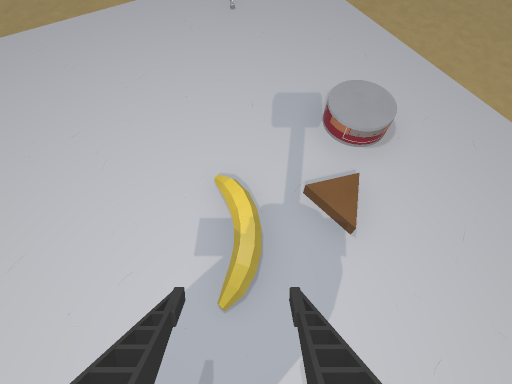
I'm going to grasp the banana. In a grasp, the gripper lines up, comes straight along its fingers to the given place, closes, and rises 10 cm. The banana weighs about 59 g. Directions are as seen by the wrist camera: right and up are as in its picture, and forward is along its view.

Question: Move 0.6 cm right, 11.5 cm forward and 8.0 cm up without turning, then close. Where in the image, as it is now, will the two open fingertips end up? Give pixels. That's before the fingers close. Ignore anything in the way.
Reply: (219, 175) and (281, 175)

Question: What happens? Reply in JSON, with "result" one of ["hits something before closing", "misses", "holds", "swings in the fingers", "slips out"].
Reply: {"result": "misses"}

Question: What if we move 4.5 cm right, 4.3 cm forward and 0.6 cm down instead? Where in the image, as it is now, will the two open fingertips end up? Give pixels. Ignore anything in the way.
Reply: (257, 281) and (341, 281)

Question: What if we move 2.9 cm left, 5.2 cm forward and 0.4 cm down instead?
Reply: (165, 275) and (245, 276)

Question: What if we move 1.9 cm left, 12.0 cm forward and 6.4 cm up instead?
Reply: (195, 190) and (257, 190)

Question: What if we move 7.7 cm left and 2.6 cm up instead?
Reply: (59, 251) and (163, 251)

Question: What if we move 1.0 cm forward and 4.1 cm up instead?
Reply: (189, 225) and (287, 225)

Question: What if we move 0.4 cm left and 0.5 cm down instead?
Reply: (179, 301) and (283, 301)

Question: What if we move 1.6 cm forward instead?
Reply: (191, 285) and (286, 285)

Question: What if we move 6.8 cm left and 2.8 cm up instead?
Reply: (74, 247) and (178, 247)
